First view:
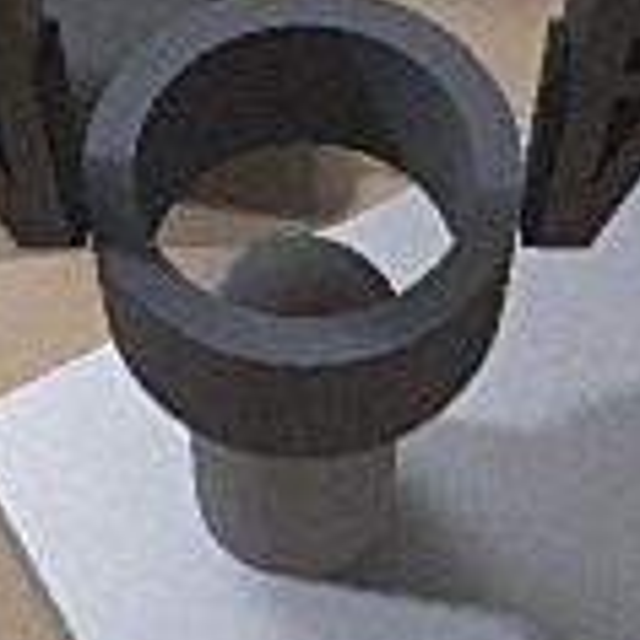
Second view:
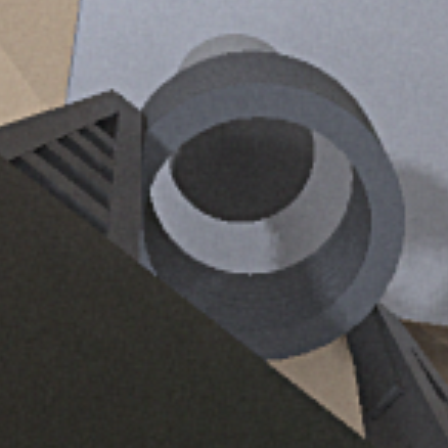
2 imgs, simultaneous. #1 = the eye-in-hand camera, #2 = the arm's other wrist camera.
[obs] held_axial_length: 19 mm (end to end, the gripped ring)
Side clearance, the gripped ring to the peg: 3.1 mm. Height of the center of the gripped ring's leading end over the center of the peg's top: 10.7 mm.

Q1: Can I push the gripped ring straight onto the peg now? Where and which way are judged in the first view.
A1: Yes. It's lined up and straight, so slide it straight on.
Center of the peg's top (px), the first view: [292, 332]
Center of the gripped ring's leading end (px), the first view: [303, 276]
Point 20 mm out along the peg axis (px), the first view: [291, 226]
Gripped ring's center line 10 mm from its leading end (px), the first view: [303, 220]
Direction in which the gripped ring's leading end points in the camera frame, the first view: [0.00, 0.48, 0.88]
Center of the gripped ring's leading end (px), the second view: [250, 179]
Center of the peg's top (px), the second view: [240, 153]
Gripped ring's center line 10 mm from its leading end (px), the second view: [253, 203]
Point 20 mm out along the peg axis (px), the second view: [246, 197]
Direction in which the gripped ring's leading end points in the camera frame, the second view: [0.03, -0.28, 0.96]
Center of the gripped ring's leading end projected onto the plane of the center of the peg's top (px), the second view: [247, 156]
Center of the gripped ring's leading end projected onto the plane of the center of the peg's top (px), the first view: [303, 330]
